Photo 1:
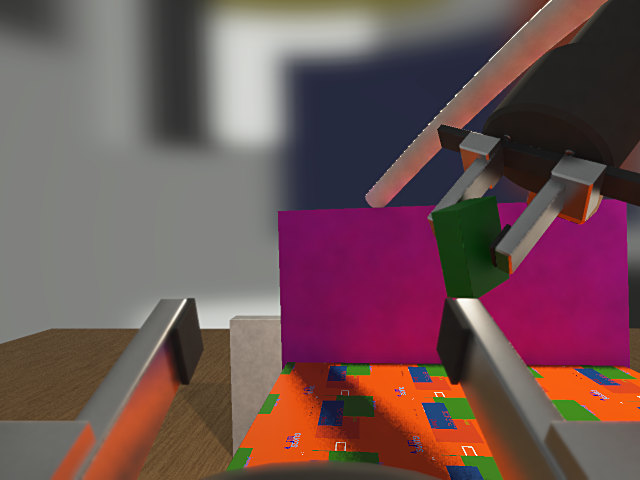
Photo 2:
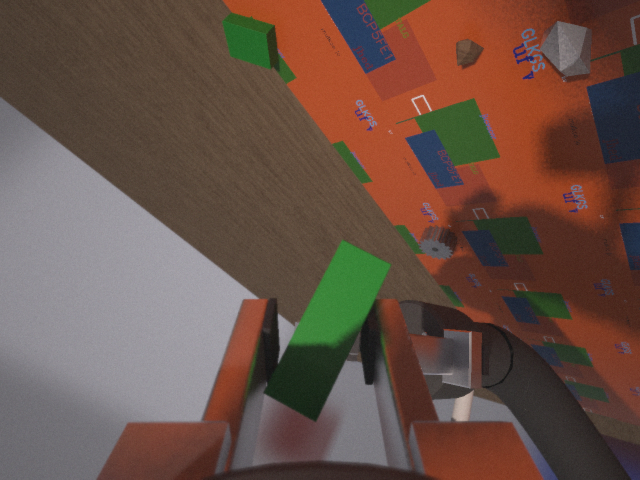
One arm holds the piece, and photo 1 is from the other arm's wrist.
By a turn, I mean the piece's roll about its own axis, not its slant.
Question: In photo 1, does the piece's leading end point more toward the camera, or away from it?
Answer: toward
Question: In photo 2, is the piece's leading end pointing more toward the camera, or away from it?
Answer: away
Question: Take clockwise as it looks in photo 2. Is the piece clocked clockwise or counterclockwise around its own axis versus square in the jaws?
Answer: clockwise
